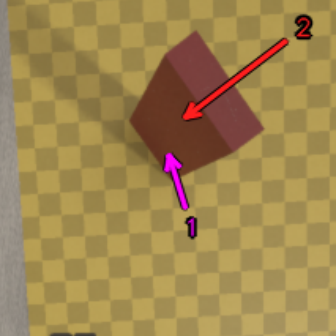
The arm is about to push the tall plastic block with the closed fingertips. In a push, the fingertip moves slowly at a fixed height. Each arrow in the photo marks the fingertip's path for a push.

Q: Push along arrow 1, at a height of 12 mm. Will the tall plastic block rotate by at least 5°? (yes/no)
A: no
